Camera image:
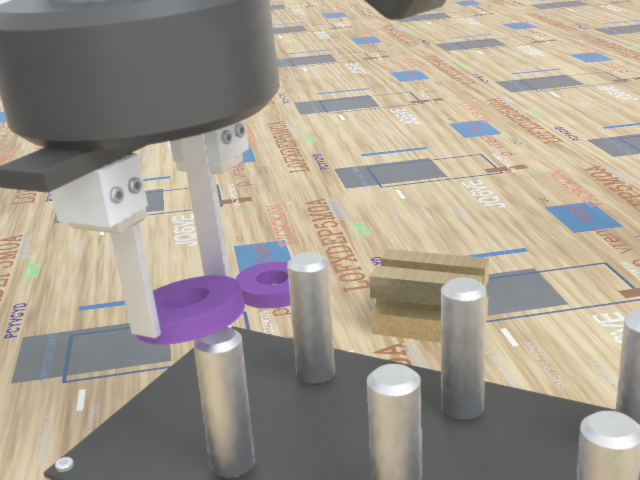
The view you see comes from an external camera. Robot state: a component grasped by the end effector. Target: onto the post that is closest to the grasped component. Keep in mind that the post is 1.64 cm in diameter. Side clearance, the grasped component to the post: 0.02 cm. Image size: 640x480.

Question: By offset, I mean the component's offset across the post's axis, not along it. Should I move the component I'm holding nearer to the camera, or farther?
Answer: I should move it nearer.
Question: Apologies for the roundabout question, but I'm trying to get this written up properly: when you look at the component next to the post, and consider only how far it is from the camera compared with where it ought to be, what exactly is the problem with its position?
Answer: It's too far from the camera
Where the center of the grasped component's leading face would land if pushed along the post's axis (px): (192, 330)
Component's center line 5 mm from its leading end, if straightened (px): (188, 306)
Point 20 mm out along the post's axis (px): (210, 282)
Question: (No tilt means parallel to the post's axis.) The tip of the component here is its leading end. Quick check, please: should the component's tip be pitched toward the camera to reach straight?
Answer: No
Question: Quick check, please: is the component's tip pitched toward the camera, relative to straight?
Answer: Yes
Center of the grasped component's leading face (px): (190, 318)
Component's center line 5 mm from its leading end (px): (186, 305)
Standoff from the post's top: 5 mm
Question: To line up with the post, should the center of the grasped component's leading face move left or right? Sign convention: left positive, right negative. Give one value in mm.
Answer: -8
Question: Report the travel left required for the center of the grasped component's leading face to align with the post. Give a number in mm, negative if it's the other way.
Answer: -8
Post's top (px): (217, 335)
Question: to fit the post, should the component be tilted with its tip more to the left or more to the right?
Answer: left
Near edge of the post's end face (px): (218, 344)
